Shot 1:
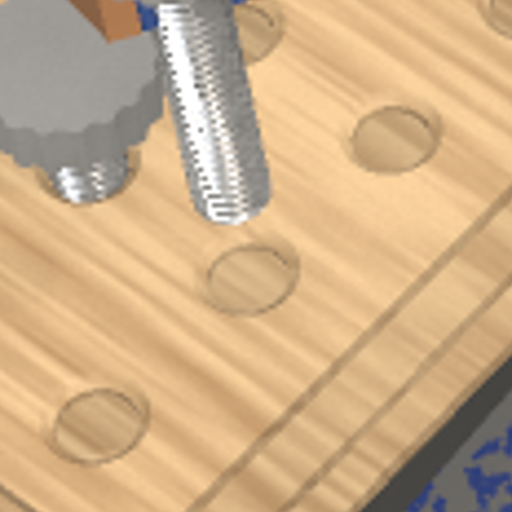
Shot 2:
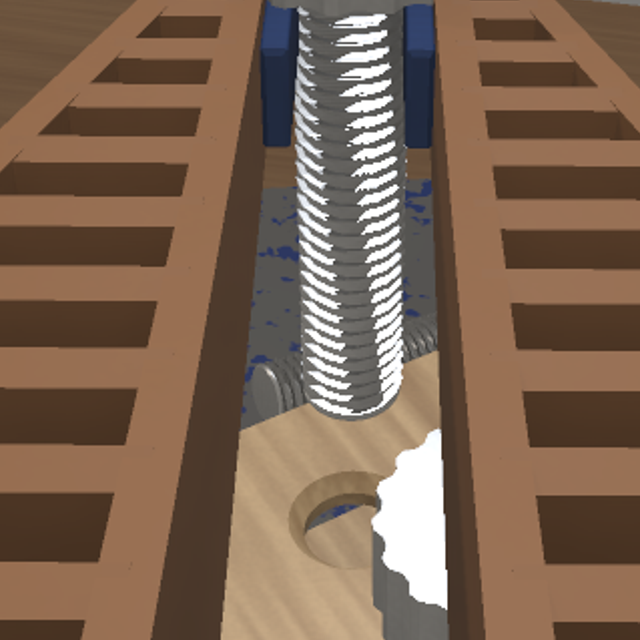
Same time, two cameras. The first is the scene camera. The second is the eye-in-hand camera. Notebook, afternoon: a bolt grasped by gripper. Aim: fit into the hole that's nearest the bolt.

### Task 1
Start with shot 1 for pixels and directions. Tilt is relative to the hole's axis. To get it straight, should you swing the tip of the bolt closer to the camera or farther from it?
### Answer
farther
